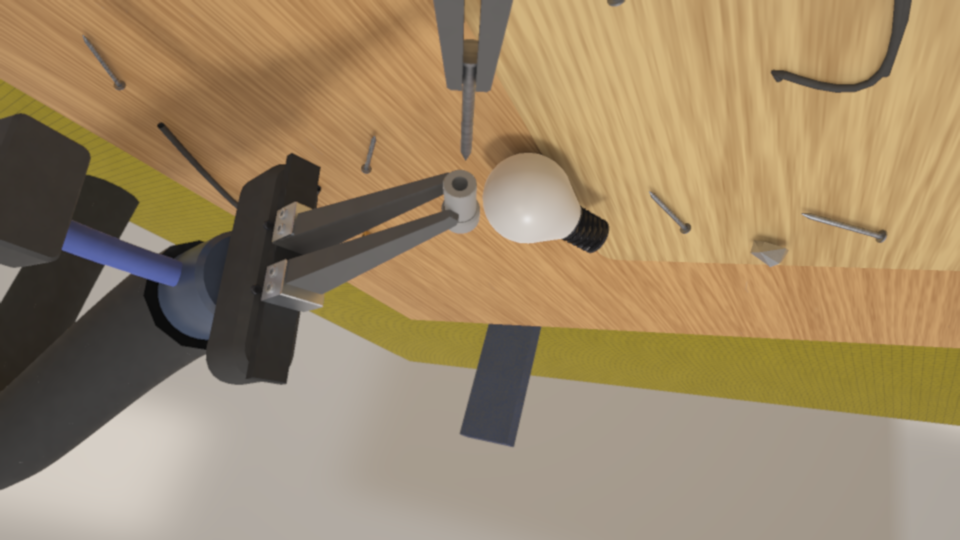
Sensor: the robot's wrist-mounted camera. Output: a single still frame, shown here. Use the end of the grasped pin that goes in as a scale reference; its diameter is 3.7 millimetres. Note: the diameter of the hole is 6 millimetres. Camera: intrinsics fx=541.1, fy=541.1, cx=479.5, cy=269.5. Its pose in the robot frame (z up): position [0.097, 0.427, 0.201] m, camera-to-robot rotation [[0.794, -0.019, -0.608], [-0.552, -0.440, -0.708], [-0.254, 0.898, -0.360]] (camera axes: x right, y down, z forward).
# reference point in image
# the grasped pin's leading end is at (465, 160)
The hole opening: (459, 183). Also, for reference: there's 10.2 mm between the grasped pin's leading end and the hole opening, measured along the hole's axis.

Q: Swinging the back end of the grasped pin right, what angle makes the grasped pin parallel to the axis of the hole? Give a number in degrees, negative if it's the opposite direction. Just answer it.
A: -2
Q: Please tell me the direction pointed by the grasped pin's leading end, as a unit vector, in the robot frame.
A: [-0.61, -0.79, 0.00]
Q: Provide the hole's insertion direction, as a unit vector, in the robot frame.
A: [-0.59, -0.81, -0.01]
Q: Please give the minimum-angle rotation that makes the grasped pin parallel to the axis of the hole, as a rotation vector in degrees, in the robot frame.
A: [0, 0, 2]
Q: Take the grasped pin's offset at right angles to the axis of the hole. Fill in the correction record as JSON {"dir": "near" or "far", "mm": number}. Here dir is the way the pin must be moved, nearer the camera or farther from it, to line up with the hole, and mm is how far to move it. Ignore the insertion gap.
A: {"dir": "near", "mm": 3.3}
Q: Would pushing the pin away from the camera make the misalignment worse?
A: Yes
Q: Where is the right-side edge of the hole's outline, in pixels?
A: (468, 183)
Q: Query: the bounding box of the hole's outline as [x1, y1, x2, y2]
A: [451, 176, 468, 191]
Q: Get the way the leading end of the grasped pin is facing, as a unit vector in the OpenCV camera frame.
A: [-0.05, 0.35, 0.93]
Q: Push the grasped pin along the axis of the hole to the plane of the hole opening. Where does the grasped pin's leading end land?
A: (465, 175)
